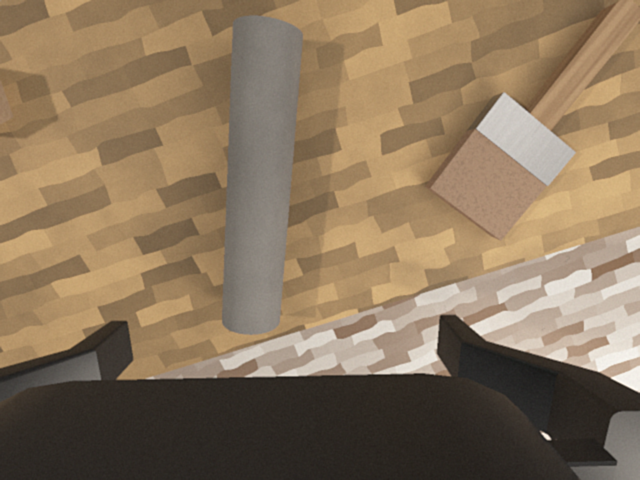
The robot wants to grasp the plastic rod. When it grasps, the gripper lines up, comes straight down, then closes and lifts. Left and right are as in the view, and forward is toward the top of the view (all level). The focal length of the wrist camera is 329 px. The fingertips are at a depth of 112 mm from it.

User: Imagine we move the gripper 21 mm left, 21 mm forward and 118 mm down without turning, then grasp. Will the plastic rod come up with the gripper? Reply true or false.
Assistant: true

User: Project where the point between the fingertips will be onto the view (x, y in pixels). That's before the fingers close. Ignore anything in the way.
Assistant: [268, 218]

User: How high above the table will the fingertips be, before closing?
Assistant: 9 mm

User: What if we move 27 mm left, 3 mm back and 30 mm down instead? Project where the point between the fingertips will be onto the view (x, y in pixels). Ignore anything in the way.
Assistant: [228, 308]

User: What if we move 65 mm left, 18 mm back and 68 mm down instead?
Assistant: [177, 304]

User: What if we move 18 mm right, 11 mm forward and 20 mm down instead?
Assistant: [336, 285]

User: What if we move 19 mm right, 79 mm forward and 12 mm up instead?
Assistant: [352, 74]

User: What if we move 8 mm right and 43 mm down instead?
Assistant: [309, 290]

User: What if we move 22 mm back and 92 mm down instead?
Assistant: [298, 293]

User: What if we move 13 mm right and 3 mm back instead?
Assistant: [324, 346]

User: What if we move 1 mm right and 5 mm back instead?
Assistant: [288, 350]
